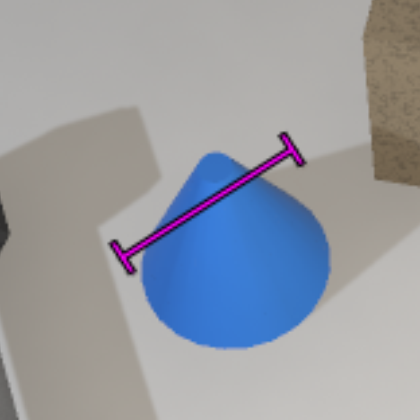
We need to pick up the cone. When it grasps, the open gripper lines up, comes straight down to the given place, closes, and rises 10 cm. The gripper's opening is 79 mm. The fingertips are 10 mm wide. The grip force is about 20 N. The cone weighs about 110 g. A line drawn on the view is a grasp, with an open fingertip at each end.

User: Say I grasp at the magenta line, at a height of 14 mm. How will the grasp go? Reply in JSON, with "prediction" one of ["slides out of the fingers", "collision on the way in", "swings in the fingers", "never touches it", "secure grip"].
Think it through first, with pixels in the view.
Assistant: Open fingertips: [122, 257] and [292, 149]
Way in: clear.
The fingers overlap it by 33 mm from their tips.
They meet a corner or a slope.
That's too steep for friction to hold.
Answer: {"prediction": "slides out of the fingers"}
